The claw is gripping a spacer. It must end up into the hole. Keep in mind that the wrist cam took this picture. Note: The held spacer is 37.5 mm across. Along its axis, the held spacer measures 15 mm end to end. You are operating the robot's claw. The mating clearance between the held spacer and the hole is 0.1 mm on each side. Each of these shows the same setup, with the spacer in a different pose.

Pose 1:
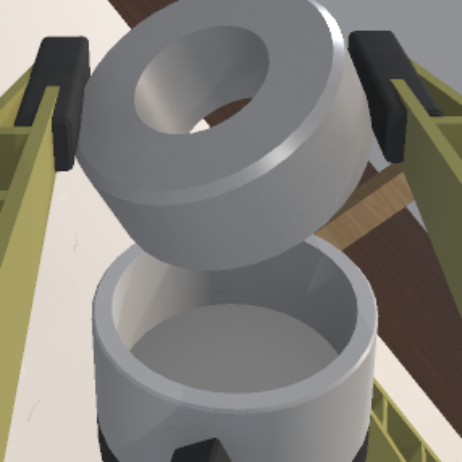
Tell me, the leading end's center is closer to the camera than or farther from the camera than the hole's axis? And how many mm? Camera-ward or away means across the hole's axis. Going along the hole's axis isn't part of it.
5.2 mm closer
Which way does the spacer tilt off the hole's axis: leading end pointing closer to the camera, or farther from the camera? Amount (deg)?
19 deg farther
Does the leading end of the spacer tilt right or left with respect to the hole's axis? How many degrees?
21 deg right
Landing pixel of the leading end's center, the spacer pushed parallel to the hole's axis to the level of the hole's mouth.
(237,322)

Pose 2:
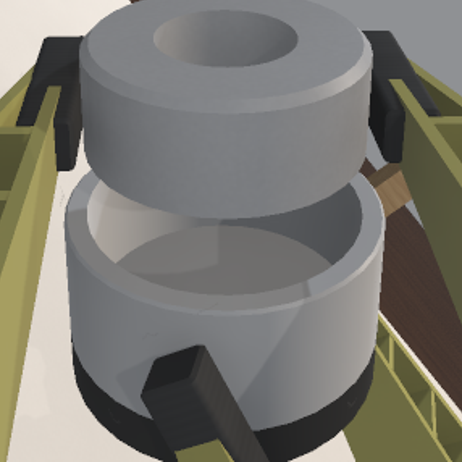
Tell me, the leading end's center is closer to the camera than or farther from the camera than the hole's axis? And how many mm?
0.0 mm
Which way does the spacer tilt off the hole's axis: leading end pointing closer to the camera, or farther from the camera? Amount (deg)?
0 deg
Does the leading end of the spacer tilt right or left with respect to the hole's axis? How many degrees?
0 deg
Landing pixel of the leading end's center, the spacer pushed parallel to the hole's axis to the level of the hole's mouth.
(224,203)

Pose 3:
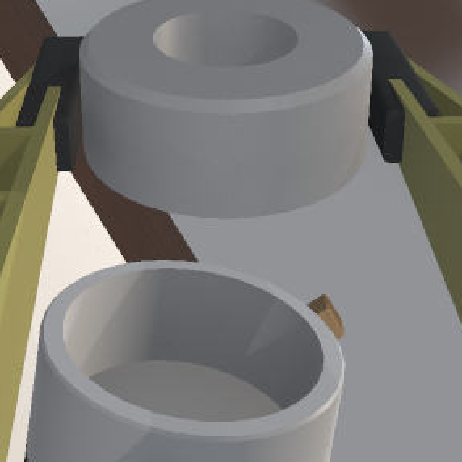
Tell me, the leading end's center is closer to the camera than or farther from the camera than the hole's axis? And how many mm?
4.0 mm closer
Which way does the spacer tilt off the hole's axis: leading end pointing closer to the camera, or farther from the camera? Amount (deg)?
11 deg farther
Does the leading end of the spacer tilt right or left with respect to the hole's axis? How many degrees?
7 deg right
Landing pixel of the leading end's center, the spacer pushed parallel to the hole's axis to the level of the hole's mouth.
(192,350)

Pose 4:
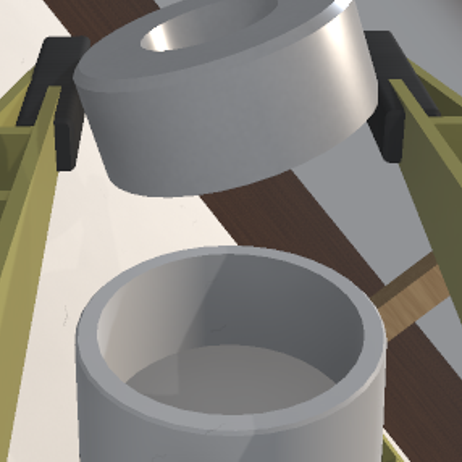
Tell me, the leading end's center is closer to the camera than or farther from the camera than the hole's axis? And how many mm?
1.8 mm closer
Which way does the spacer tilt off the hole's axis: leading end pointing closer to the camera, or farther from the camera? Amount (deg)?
0 deg
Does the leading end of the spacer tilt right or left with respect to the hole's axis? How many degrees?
17 deg right
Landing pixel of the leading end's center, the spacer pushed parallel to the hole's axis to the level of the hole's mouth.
(240,330)

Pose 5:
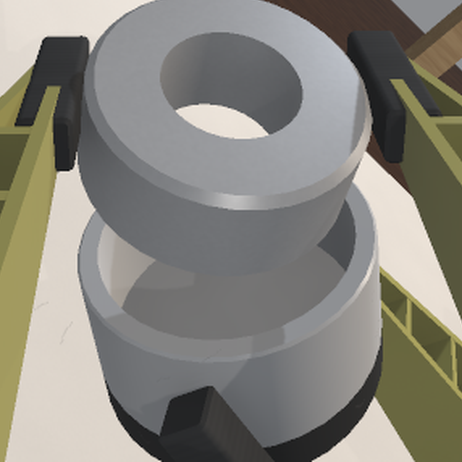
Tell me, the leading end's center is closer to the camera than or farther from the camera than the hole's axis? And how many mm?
0.0 mm
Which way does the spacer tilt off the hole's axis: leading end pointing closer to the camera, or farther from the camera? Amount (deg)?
14 deg farther
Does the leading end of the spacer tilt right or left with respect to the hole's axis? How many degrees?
15 deg left
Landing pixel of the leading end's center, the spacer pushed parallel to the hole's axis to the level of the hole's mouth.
(225,233)

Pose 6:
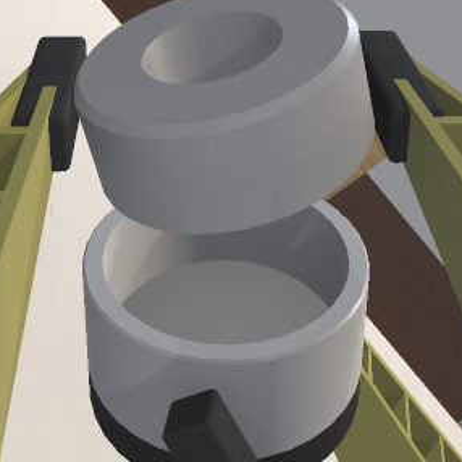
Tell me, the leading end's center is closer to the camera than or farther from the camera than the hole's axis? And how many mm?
8.2 mm closer
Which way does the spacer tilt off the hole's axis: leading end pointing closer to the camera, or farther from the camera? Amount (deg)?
2 deg farther
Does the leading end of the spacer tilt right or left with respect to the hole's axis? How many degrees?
13 deg right
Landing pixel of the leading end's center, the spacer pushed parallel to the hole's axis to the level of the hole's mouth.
(232,289)

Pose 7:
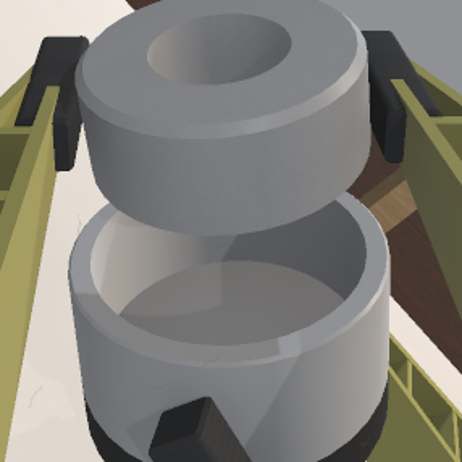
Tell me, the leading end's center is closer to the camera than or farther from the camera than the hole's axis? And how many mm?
2.8 mm farther
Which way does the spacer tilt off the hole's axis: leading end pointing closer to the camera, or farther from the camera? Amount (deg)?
5 deg farther
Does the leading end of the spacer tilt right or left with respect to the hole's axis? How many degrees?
3 deg right
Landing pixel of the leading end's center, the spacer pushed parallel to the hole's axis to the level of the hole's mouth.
(235,233)

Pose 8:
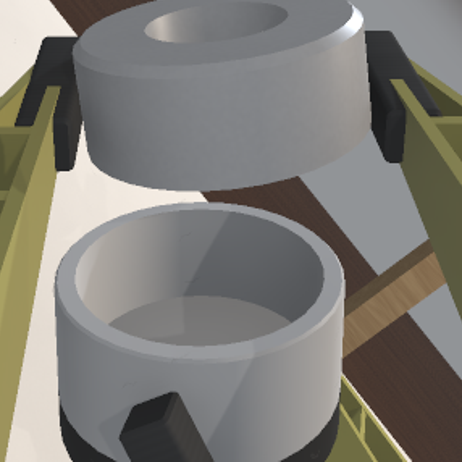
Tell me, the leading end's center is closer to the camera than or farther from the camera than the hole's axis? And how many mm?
11.5 mm closer
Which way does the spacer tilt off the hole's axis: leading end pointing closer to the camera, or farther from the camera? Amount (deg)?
1 deg closer
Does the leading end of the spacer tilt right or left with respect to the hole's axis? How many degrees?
7 deg right
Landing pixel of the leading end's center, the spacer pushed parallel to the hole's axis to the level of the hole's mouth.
(227,313)
